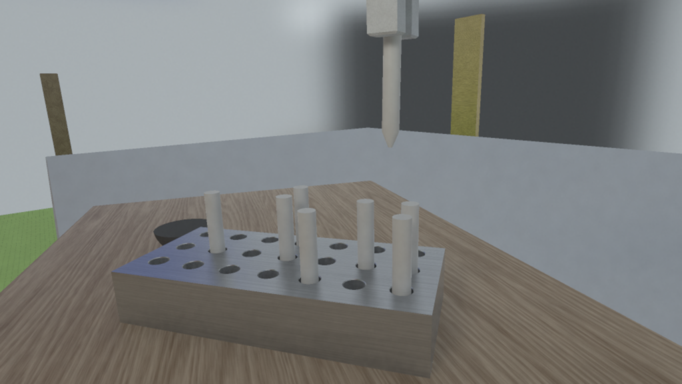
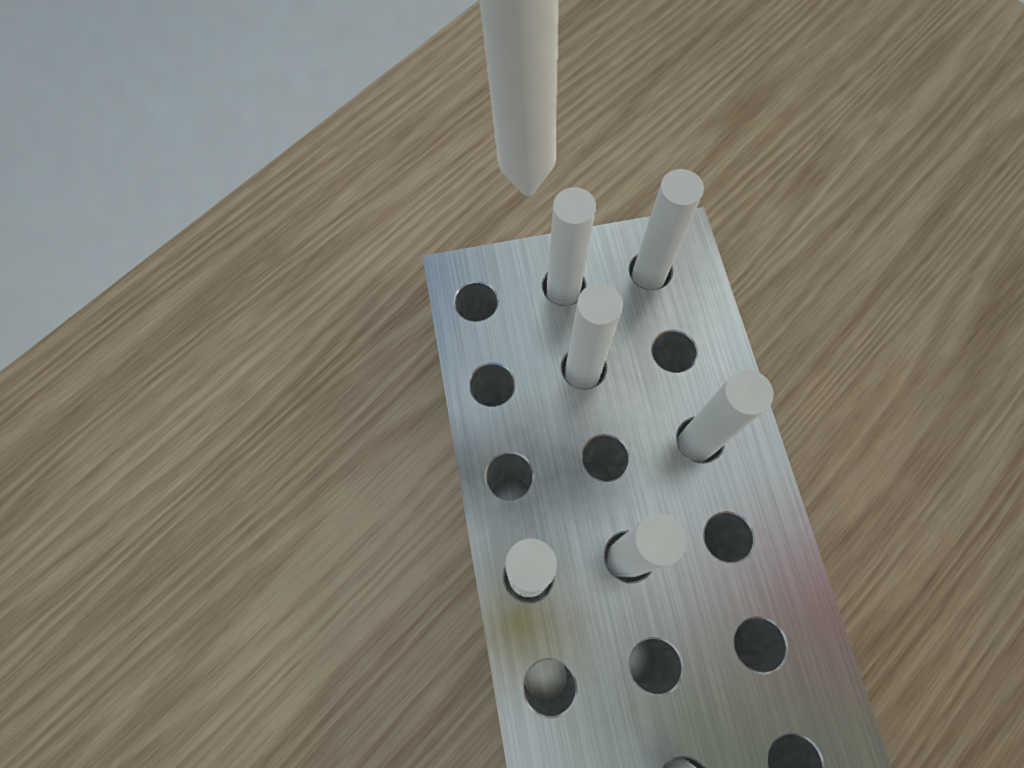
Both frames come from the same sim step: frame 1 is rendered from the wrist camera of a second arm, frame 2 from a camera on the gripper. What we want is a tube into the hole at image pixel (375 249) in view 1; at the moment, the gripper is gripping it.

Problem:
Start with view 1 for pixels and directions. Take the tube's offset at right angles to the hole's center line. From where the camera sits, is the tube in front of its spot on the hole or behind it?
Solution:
in front
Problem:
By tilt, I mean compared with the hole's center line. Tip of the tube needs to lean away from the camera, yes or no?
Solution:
Yes
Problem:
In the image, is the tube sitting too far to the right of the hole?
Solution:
Yes
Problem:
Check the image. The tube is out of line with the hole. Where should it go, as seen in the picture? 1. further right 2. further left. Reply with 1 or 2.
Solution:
2
